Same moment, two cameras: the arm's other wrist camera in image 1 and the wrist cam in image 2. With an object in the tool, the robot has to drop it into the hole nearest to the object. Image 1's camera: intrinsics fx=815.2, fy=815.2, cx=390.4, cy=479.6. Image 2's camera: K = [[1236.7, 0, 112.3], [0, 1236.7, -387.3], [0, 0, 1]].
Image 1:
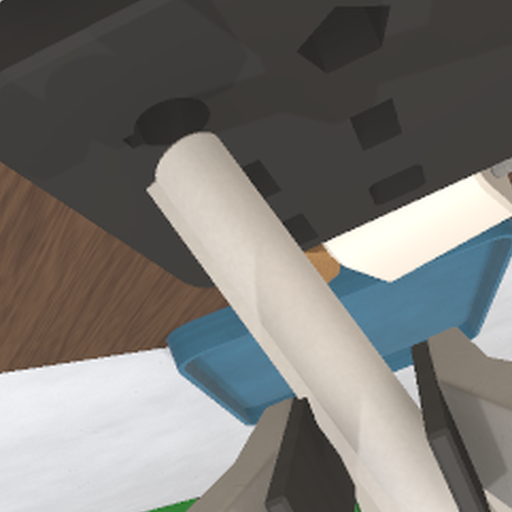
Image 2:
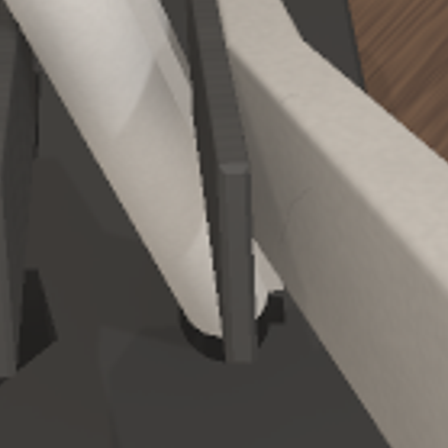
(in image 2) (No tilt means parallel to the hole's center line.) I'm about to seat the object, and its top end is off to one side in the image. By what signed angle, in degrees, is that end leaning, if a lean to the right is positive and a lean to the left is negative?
-14.4°

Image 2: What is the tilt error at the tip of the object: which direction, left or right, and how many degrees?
Right, 14.4°
